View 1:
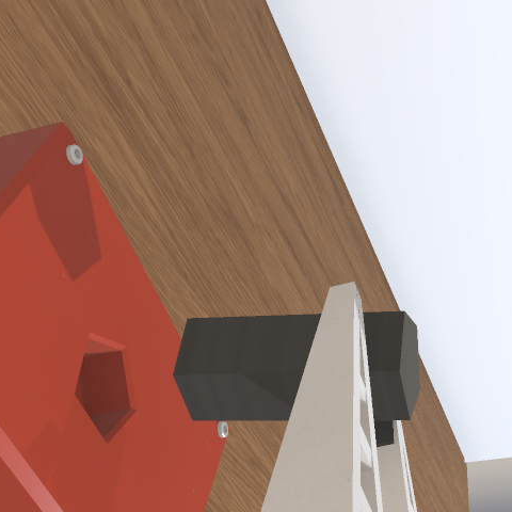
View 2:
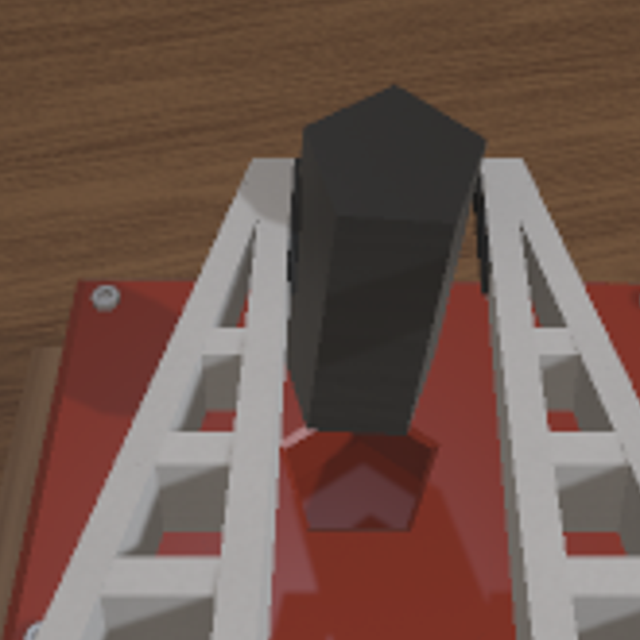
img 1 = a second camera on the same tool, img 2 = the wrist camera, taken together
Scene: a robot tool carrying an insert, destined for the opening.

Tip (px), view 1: (196,367)
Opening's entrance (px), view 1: (108,385)
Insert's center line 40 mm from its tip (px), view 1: (395,363)
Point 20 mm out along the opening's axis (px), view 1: (197,371)
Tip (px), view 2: (357,372)
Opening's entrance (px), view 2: (358,466)
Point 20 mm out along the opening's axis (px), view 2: (357,378)
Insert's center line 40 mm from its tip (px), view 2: (393,173)
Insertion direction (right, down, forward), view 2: [0.00, 0.76, 0.65]
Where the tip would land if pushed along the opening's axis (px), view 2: (358,458)
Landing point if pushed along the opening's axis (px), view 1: (110,380)

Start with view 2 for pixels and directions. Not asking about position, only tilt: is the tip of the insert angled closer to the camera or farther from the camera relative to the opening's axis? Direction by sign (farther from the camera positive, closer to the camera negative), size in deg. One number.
4

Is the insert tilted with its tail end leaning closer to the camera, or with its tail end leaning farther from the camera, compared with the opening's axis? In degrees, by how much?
Closer, 4°

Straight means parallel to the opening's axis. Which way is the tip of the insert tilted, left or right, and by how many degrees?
Left, 6 degrees

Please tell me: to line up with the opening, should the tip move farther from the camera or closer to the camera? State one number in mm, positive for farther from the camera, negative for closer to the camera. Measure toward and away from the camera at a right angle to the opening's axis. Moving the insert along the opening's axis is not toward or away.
-1

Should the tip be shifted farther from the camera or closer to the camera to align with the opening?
Closer

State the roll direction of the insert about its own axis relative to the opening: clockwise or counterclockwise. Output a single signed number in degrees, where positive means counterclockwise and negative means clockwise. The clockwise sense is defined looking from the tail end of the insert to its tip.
0

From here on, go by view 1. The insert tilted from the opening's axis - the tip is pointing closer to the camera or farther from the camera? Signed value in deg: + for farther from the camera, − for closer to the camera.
-1

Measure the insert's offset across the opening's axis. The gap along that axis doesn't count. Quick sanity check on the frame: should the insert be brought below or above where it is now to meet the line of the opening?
Below

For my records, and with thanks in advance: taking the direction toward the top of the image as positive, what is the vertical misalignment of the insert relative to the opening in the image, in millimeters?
+1 mm

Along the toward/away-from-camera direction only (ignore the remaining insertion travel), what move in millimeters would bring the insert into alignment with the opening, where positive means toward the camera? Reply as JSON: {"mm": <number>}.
{"mm": 1}

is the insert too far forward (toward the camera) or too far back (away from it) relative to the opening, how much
too far back, 1 mm
